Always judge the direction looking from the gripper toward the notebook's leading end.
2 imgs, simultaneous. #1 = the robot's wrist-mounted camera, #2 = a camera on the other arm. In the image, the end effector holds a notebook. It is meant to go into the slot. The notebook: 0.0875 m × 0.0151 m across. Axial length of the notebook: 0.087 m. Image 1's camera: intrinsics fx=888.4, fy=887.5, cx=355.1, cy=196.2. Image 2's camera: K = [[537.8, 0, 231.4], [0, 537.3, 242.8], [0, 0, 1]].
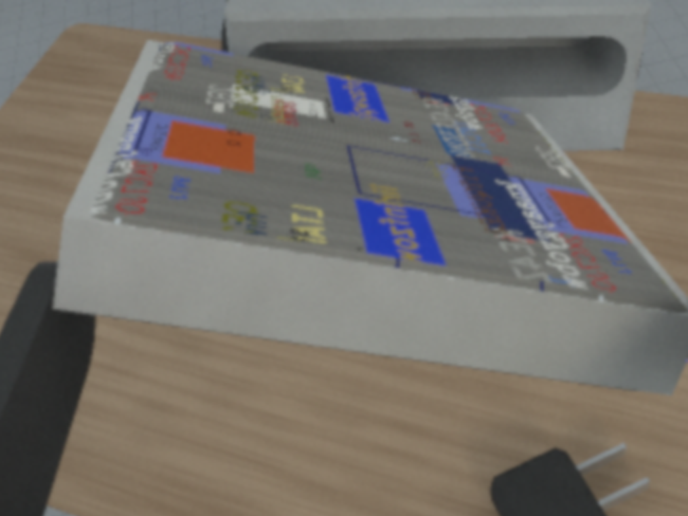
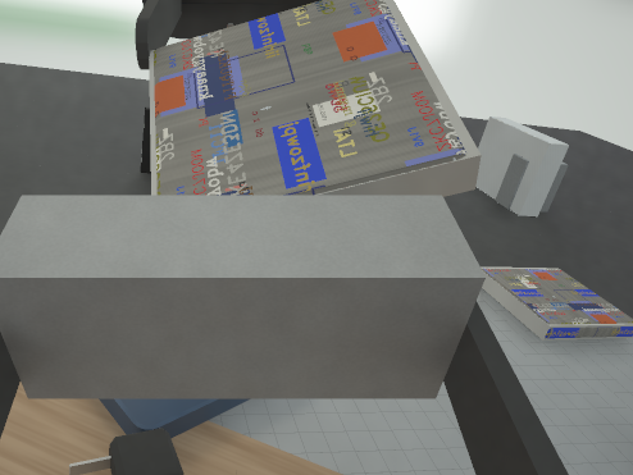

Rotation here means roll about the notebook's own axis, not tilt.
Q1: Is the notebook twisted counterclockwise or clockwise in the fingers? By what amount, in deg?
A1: clockwise, 13.7°
